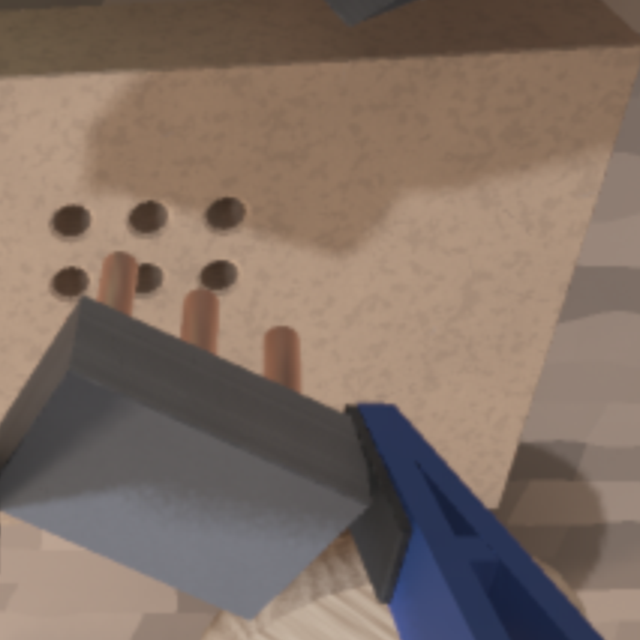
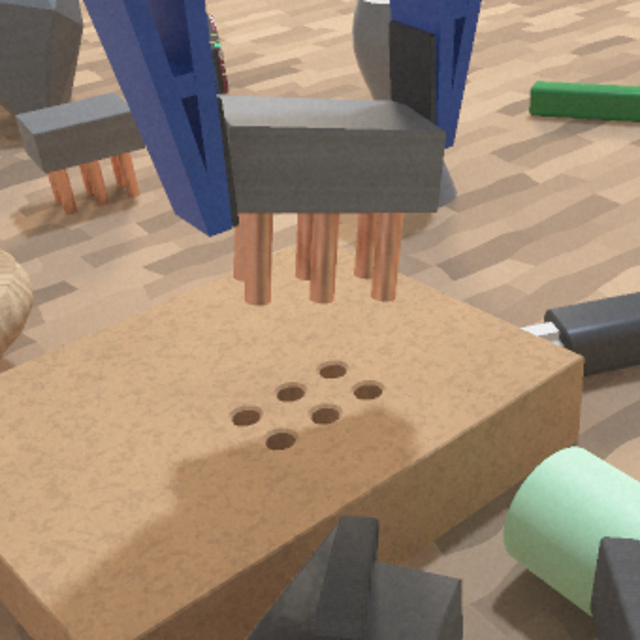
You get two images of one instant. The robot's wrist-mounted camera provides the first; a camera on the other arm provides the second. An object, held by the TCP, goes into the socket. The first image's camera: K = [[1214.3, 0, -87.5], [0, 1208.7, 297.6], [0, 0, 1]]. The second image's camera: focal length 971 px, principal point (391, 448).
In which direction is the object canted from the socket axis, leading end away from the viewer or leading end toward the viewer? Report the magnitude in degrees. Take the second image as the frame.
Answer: 7° toward
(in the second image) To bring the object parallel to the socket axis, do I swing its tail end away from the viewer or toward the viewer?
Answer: toward
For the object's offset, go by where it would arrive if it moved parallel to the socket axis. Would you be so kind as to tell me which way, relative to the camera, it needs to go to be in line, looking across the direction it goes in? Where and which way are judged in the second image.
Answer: Away from the camera
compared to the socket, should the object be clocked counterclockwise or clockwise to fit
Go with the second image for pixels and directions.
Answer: counterclockwise
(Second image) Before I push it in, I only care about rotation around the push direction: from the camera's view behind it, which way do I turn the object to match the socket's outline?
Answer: Counterclockwise
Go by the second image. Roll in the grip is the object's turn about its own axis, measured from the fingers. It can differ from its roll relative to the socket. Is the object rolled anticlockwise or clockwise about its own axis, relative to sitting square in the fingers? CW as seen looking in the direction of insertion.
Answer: clockwise
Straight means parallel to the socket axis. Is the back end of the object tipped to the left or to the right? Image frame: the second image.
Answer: right
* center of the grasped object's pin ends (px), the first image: (178, 332)
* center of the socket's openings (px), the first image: (147, 250)
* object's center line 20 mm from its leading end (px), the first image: (171, 432)
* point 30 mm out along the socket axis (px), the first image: (177, 372)
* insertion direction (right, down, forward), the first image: [0.01, -0.60, 0.80]
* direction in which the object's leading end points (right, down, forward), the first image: [0.22, -0.60, 0.77]
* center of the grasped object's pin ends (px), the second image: (314, 287)
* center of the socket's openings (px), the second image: (307, 402)
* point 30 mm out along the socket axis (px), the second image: (289, 277)
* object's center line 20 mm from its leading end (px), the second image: (319, 182)
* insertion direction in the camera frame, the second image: [0.06, 0.79, 0.61]
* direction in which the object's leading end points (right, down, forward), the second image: [-0.09, 0.86, 0.49]
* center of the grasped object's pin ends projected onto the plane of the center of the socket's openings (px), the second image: (330, 415)
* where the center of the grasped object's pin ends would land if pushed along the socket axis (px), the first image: (147, 213)
